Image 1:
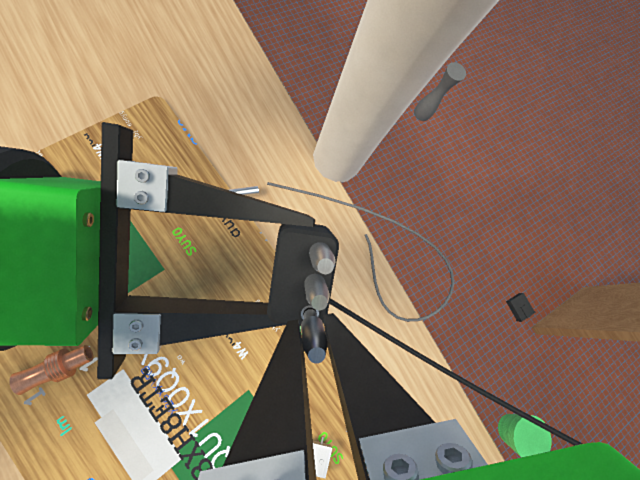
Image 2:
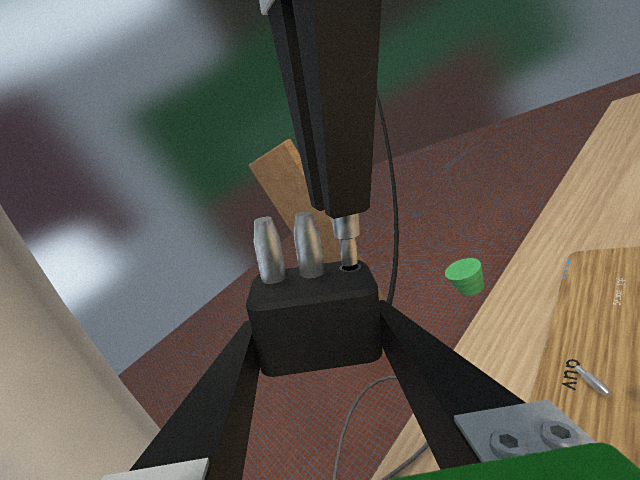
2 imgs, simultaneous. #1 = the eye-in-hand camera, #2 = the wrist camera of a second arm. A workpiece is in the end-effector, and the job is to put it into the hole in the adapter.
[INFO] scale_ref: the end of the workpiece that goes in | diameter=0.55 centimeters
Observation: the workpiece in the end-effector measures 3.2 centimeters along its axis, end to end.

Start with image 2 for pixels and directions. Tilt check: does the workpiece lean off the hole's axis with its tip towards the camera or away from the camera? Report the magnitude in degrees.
0°
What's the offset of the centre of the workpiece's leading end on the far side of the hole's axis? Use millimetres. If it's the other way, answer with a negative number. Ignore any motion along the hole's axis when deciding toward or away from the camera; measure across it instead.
0.0
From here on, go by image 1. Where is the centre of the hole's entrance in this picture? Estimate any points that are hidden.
(309, 313)
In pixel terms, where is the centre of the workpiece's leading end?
(310, 314)
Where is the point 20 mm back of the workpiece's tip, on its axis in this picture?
(313, 337)
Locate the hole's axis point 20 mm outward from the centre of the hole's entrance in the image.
(313, 336)
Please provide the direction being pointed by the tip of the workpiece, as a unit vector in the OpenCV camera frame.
[-0.10, -0.18, 0.98]
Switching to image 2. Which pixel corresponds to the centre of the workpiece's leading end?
(349, 264)
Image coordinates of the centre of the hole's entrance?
(350, 267)
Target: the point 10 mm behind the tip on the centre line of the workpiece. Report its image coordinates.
(347, 237)
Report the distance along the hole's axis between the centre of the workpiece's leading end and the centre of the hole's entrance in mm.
1.0 mm
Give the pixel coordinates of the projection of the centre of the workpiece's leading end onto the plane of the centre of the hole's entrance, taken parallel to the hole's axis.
(350, 267)
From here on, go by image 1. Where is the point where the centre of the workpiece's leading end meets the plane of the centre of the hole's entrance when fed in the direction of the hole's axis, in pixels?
(310, 313)
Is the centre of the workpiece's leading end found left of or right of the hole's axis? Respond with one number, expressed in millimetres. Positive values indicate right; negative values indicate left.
0.0
